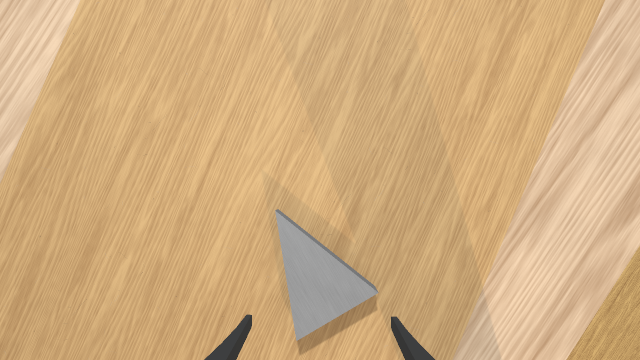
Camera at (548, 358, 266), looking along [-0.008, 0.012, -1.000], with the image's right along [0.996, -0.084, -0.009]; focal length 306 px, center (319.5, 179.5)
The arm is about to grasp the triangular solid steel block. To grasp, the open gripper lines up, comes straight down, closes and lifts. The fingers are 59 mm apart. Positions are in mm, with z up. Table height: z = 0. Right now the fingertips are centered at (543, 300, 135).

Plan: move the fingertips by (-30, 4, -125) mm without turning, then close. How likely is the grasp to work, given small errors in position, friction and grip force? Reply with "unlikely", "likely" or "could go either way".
unlikely

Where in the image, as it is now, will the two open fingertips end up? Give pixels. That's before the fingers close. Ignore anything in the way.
(249, 251) and (320, 252)
